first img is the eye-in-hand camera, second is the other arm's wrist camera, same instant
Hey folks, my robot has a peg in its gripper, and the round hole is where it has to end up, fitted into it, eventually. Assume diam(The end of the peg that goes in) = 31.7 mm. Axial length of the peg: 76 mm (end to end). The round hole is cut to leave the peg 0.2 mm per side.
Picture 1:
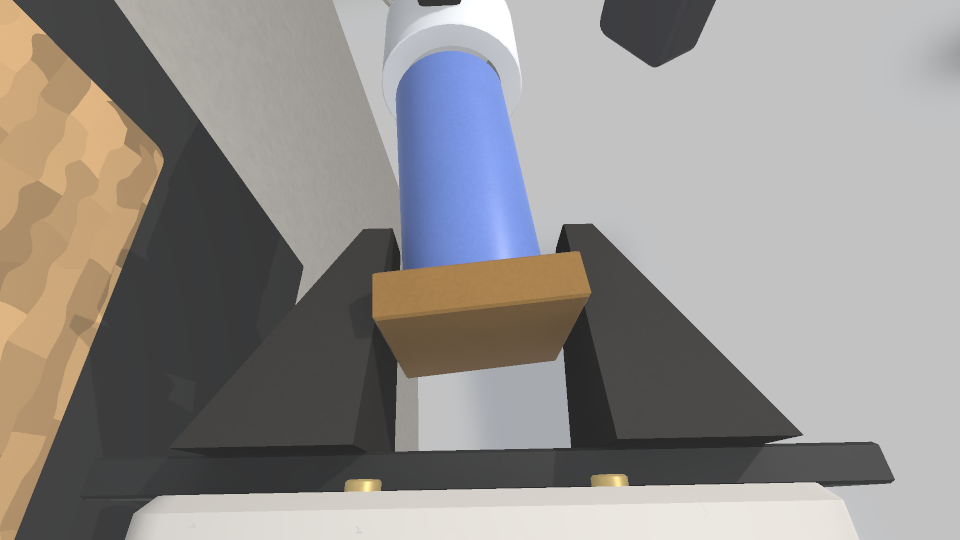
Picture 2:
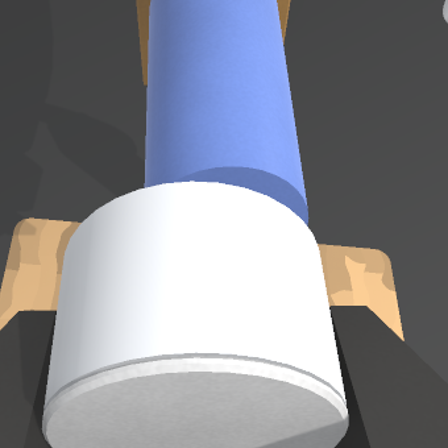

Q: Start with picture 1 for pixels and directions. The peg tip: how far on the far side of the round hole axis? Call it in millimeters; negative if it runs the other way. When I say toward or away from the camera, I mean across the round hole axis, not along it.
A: -6.7
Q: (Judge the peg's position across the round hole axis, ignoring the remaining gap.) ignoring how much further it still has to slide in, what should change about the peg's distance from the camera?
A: make it farther
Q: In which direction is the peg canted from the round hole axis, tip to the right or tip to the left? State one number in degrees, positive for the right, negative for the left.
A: -4
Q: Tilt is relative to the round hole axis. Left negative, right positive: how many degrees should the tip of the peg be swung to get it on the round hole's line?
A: 4°
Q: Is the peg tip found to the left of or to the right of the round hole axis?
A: Left
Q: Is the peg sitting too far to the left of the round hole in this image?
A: Yes
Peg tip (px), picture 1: [449, 101]
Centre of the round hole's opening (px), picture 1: [452, 92]
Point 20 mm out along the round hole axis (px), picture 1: [454, 136]
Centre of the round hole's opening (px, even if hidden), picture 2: [191, 278]
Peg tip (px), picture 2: [225, 228]
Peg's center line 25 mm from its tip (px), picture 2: [219, 136]
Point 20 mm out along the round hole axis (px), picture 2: [190, 198]
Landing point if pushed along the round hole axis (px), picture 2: [228, 280]
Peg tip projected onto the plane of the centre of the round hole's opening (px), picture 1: [448, 74]
